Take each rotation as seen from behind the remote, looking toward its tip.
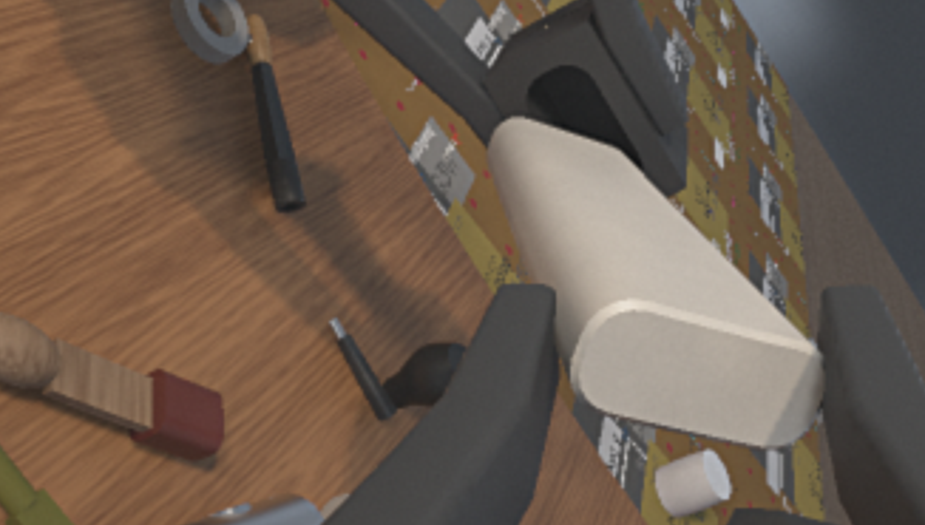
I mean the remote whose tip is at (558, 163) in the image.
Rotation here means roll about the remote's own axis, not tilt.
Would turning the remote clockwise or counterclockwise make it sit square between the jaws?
counterclockwise
